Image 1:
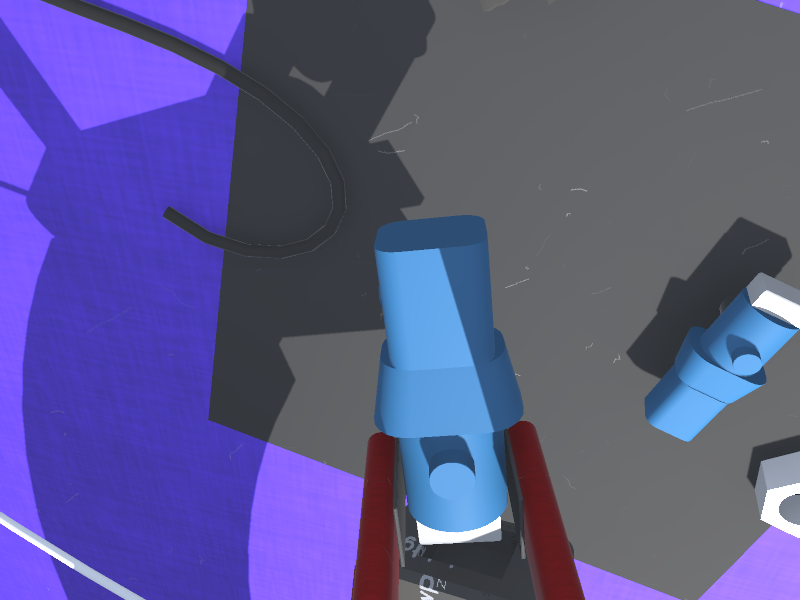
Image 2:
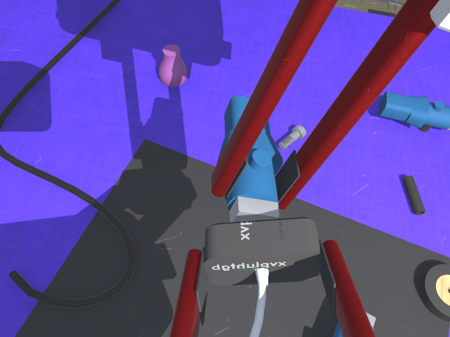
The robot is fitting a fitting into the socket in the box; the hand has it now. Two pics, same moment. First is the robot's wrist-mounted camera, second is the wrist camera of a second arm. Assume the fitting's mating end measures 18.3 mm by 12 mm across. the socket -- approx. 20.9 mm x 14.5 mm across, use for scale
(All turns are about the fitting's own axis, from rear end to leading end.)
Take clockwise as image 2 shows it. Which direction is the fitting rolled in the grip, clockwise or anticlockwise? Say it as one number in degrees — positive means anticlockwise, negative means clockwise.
2
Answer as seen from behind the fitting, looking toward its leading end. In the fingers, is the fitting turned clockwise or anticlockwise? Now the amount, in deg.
2° clockwise
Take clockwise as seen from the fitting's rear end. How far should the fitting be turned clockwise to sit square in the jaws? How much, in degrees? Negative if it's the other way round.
-2
